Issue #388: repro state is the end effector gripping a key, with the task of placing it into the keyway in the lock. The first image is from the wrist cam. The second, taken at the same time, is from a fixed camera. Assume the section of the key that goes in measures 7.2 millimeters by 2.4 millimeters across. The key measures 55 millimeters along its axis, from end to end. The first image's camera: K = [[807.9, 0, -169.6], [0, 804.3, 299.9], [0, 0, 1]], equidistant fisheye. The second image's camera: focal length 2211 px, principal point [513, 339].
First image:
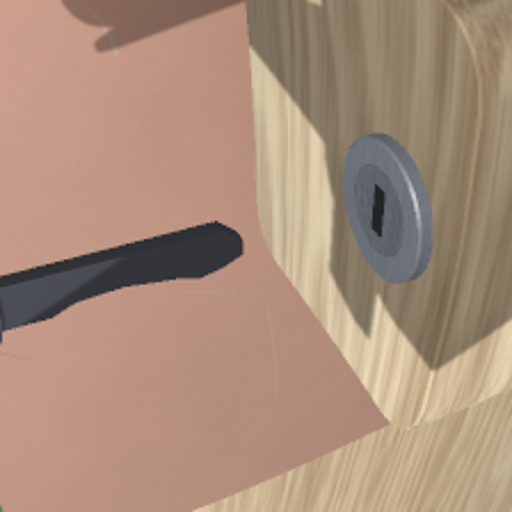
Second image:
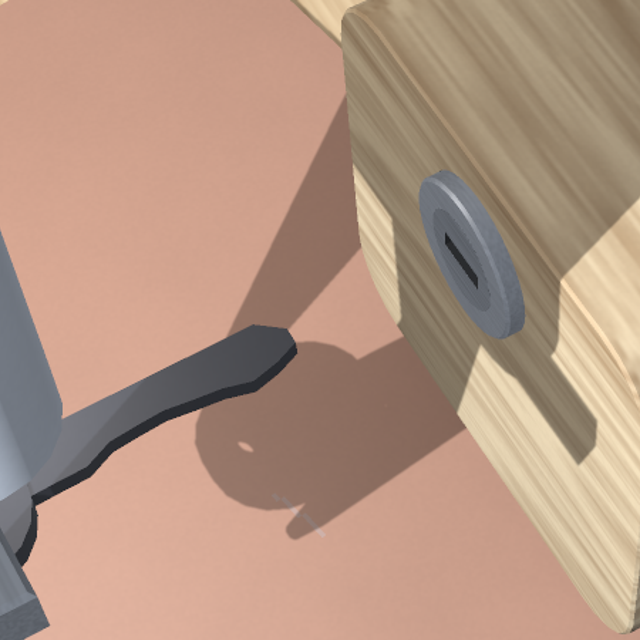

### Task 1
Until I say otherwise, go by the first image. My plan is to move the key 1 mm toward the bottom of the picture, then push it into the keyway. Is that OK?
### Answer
Yes. It's already straight, so go ahead.
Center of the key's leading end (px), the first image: [240, 242]
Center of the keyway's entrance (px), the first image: [378, 210]
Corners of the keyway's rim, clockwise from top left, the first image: [375, 182], [385, 192], [381, 238], [371, 227]
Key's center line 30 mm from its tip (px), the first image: [24, 298]
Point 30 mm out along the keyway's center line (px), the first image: [187, 264]
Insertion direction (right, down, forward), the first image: [0.95, -0.25, -0.17]
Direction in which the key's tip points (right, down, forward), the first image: [0.95, -0.24, -0.18]
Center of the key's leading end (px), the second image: [292, 340]
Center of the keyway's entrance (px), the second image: [461, 260]
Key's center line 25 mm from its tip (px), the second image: [92, 440]
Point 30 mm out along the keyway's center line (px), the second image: [230, 372]
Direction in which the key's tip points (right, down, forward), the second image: [0.86, -0.44, 0.27]
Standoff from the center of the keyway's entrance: 22 mm
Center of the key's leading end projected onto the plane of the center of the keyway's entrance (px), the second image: [458, 260]
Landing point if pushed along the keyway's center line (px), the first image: [376, 204]
